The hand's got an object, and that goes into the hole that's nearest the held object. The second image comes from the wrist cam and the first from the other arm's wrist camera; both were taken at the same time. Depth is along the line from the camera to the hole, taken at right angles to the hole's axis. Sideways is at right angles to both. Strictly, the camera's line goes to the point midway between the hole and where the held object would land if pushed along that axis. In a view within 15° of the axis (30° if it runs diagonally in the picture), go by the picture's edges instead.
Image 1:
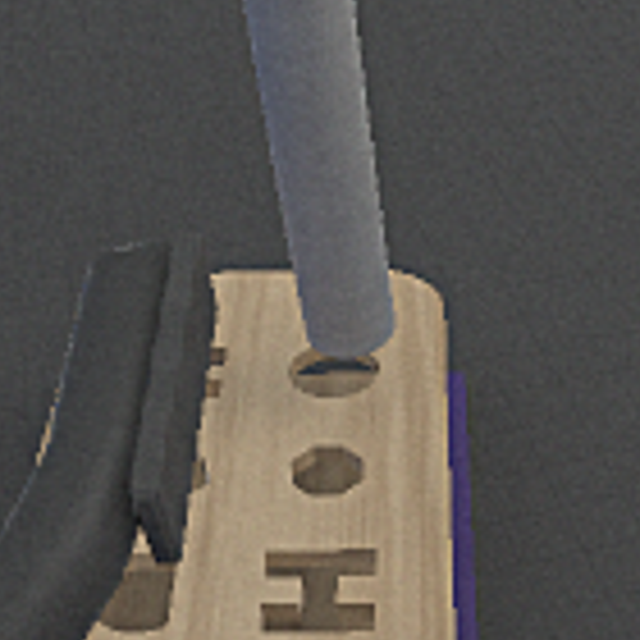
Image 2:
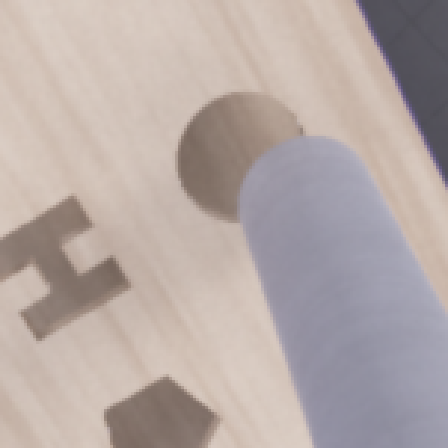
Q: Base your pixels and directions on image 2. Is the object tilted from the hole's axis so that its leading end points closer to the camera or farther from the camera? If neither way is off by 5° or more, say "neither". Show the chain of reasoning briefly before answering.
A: Leading end at x=303, y=196
30 mm back along its center line: x=358, y=324
If it were straight, that would be at x=359, y=281
The difference has a component of 36.5 px farther from the camera
At about 9.99 px/mm, that's 36.5 / 9.99 = 3.7 mm
Its back end leans asin(3.7 / 30) = 7° that way, so its leading end points closer to the camera
Answer: closer
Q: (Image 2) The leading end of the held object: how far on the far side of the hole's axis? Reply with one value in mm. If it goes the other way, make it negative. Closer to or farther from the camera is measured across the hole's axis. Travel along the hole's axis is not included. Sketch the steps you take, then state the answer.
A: Image 2: leading end at x=303, y=196, hole at x=241, y=158
Image 1: leading end at x=351, y=331, hole at x=333, y=369
Let g be the gap along the axis, d the offset away from image 2's camera, and s the offset to the right in image 2
s ≈ 3.6 mm
In image 2 it looks 7.1 mm out along the axis: 0.27 g + 0.96 d - 0.04 s = 7.1
In image 1 it looks 5.9 mm out along the axis: 0.8 g - 0.6 d - 0.03 s = 5.9
Solving: g = 10.9 mm, d = 4.5 mm
Answer: 4.5
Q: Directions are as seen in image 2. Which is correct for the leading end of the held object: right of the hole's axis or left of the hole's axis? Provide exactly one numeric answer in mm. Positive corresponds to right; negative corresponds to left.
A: 3.6
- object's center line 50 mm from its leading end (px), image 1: x=309, y=72
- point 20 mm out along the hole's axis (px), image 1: x=325, y=271
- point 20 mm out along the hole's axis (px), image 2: x=266, y=203
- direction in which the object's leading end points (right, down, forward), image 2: [-0.02, -0.58, 0.82]
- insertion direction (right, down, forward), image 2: [-0.01, -0.46, 0.89]
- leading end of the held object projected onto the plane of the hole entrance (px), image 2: x=287, y=172
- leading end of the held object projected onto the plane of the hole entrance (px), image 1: x=355, y=385
